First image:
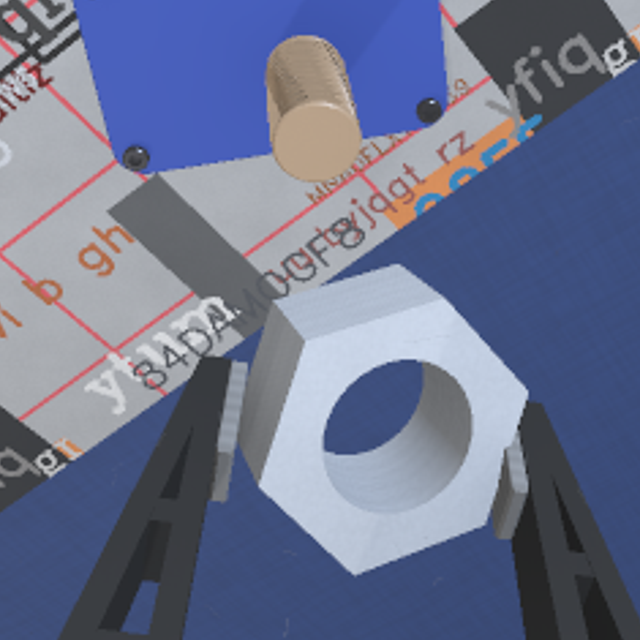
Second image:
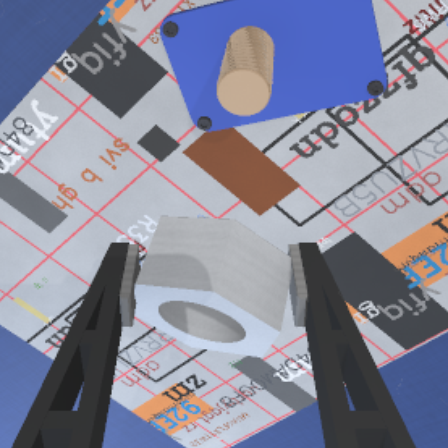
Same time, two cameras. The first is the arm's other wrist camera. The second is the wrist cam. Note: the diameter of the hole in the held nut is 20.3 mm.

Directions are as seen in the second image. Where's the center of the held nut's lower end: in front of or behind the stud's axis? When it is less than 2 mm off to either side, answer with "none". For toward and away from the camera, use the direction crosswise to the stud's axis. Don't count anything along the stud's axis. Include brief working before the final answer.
The second image: leading end at (220, 253), stud at (243, 93)
The first image: leading end at (357, 386), stud at (317, 144)
Let g be the gap along the axis, d the offset away from the second image's camera, and s the offset to the right in the second image
s ≈ 0.6 mm
In the second image it looks 39.0 mm out along the axis: 0.48 g + 0.88 d = 39.0
In the first image it looks 34.9 mm out along the axis: 0.46 g - 0.81 d - 0.36 s = 34.9
Solving: g = 78.7 mm, d = 1.4 mm
Answer: none
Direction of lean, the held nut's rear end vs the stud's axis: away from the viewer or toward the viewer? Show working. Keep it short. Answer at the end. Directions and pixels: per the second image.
If it were straight, the held nut would be seen about 44° from end-on
It's seen about 64° from end-on
Its rear end leans 64 - 44 = 20° away from the viewer, so its leading end points toward the viewer
Answer: away
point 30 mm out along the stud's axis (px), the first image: (329, 217)
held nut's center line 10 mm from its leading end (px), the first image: (380, 414)
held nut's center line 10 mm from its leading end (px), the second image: (209, 292)
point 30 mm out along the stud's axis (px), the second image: (236, 139)
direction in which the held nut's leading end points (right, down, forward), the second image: [0.26, -0.72, 0.65]
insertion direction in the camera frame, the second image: [0.12, -0.47, 0.88]
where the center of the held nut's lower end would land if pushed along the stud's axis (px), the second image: (244, 96)
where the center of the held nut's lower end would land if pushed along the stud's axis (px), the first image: (316, 138)
